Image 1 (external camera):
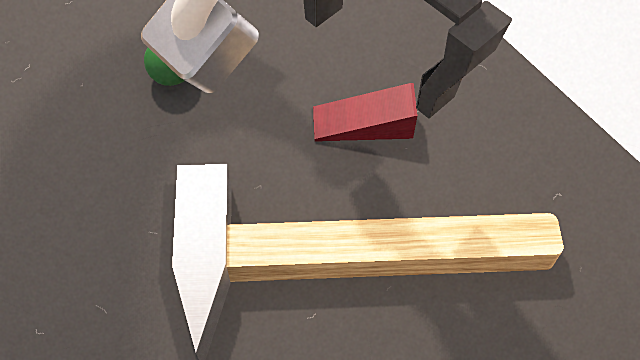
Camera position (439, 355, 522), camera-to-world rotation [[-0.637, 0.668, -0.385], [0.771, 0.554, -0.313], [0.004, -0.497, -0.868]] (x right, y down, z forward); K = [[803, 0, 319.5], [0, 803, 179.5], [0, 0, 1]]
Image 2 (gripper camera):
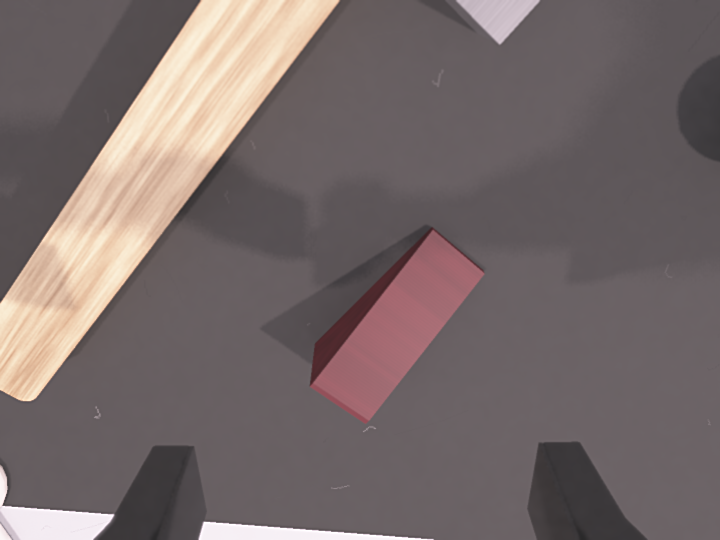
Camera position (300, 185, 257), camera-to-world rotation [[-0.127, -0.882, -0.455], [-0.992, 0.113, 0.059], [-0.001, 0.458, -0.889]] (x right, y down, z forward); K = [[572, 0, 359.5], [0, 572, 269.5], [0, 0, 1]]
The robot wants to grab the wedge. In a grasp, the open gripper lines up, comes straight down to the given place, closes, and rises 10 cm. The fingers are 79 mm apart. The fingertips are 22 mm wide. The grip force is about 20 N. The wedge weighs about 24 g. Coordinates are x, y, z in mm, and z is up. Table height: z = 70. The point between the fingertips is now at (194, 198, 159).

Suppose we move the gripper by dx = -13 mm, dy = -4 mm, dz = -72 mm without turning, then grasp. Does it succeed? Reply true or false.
false

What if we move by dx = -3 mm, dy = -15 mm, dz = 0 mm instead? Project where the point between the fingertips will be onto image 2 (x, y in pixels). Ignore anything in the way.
(430, 480)

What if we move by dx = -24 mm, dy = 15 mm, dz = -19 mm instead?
(324, 490)

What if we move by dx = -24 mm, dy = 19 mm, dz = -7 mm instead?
(305, 526)

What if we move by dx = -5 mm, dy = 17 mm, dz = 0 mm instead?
(299, 499)
